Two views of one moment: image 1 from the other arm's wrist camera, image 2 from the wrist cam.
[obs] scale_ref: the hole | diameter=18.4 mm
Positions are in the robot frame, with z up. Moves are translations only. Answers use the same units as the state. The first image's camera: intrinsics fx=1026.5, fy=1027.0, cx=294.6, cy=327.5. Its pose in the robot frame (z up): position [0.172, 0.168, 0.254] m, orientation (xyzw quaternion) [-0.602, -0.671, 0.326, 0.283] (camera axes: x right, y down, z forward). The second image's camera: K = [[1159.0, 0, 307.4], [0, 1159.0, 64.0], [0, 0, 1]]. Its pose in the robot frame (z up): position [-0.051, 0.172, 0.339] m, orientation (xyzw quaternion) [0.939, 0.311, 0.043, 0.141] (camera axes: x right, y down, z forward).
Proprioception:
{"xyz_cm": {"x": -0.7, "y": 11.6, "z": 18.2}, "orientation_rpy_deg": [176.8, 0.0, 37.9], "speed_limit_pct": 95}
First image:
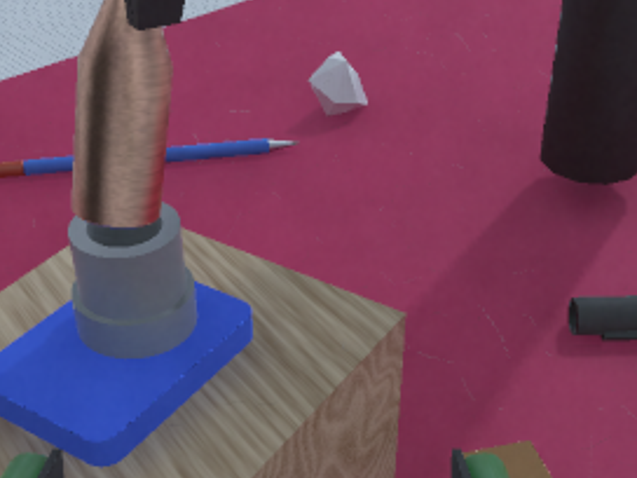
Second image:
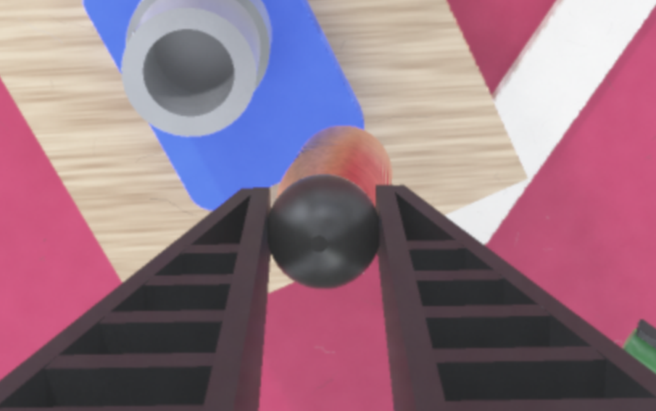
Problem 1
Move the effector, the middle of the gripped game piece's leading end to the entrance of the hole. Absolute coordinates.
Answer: {"x": -3.8, "y": 10.7, "z": 15.8}
